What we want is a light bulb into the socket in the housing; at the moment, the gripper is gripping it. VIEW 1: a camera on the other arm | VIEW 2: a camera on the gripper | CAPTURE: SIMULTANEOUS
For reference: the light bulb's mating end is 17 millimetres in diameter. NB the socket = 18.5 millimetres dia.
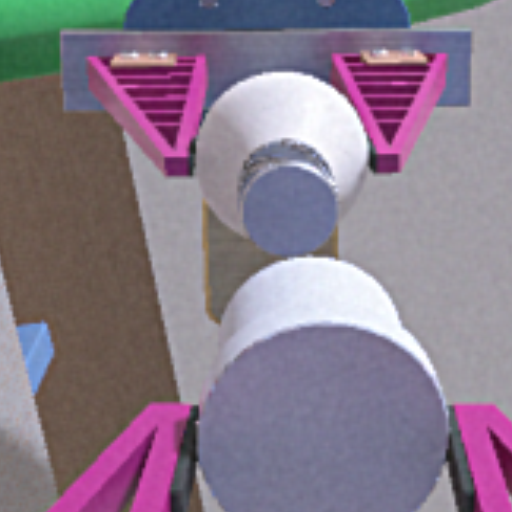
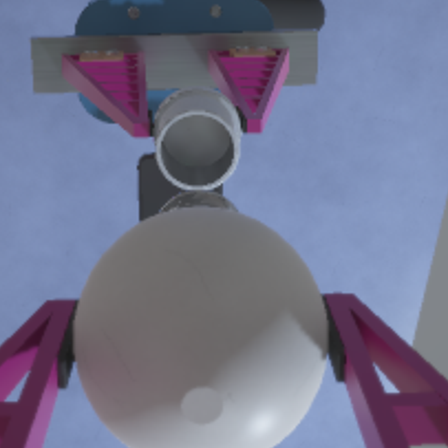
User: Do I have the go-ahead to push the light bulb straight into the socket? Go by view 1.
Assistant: Yes. It's lined up and straight, so slide it straight in.
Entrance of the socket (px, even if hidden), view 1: (309, 342)
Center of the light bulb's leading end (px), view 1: (289, 211)
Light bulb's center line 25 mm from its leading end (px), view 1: (284, 173)
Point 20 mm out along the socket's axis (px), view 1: (300, 283)
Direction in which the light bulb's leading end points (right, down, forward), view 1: [0.07, 0.23, -0.97]
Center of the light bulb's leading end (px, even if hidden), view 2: (198, 231)
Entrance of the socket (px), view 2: (197, 150)
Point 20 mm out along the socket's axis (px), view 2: (197, 174)
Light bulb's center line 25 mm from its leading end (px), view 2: (200, 292)
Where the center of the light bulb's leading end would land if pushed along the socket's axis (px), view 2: (197, 150)
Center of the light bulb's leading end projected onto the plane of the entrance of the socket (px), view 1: (309, 342)
